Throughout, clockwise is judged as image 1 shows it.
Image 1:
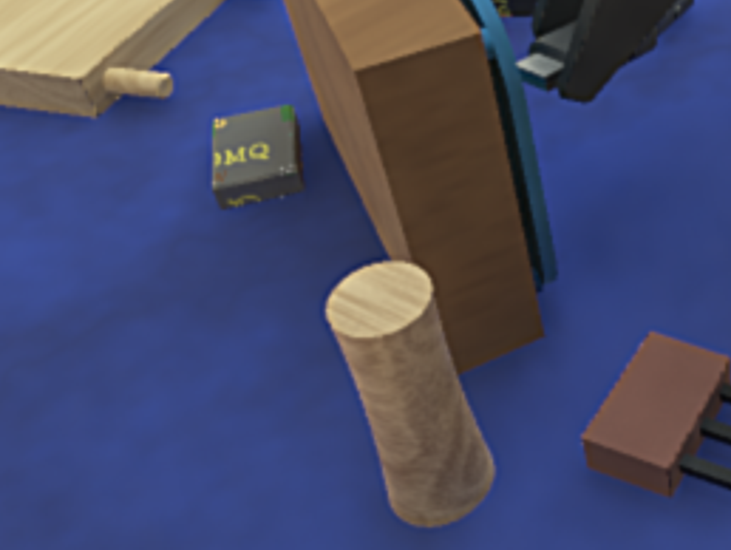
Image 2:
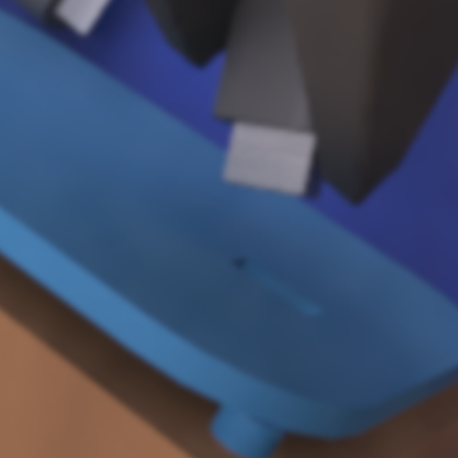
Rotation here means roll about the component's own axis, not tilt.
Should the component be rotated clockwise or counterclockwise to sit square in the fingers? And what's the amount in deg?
clockwise, 11°
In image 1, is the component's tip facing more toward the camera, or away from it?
toward
